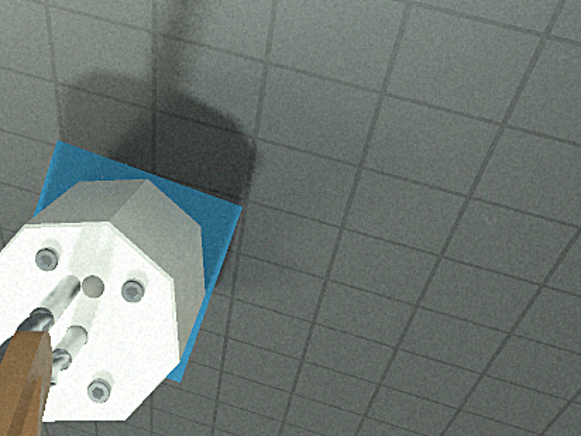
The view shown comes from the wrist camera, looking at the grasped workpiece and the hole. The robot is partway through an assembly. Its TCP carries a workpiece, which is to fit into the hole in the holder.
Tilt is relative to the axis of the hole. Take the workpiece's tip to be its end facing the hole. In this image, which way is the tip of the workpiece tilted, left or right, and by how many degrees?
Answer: Left, 5.4 degrees

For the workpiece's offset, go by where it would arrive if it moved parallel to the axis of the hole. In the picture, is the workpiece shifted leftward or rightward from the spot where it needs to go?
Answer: It's shifted leftward.

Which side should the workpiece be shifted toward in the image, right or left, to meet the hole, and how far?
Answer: Right, 4 mm

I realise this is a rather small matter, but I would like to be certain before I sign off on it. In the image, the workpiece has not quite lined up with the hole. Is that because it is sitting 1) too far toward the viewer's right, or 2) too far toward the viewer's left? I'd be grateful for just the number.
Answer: 2

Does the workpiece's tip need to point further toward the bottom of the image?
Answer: No

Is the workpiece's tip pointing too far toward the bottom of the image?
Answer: Yes

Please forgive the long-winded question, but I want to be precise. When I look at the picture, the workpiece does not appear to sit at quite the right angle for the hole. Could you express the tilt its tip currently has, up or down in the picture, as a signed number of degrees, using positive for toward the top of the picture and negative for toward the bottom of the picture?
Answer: -6.5°

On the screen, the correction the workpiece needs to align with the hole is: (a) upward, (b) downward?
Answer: (b) downward

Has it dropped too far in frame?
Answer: No
